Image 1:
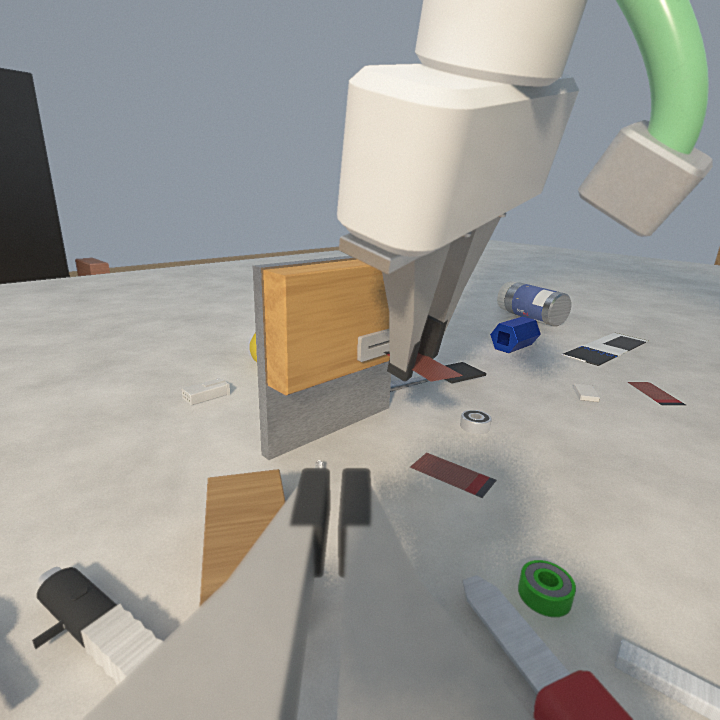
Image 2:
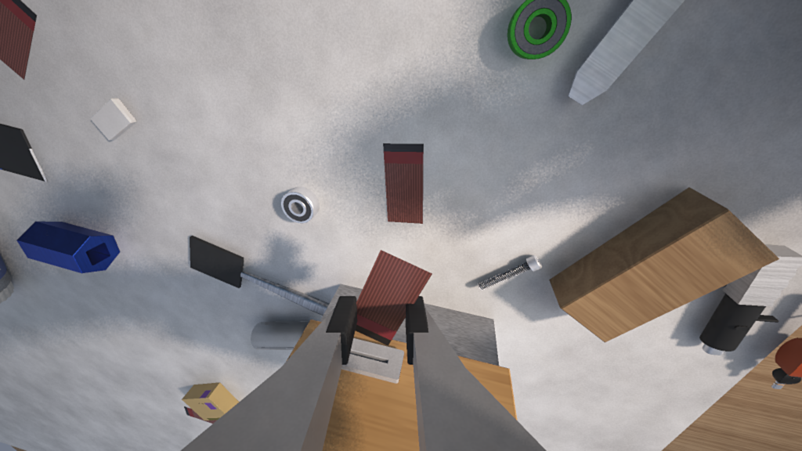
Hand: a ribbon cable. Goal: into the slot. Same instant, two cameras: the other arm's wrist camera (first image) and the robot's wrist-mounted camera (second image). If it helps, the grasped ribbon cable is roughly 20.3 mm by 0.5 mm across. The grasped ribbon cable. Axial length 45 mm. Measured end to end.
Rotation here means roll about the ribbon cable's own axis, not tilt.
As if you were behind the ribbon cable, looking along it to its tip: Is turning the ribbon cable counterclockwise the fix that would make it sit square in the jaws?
yes
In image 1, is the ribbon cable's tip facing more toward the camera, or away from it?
away
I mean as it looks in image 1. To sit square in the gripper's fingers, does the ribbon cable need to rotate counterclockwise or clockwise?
counterclockwise
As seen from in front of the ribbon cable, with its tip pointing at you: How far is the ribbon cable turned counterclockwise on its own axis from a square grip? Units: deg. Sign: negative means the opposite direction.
+13
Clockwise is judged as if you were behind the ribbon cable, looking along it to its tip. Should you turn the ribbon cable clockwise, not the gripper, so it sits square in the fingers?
no
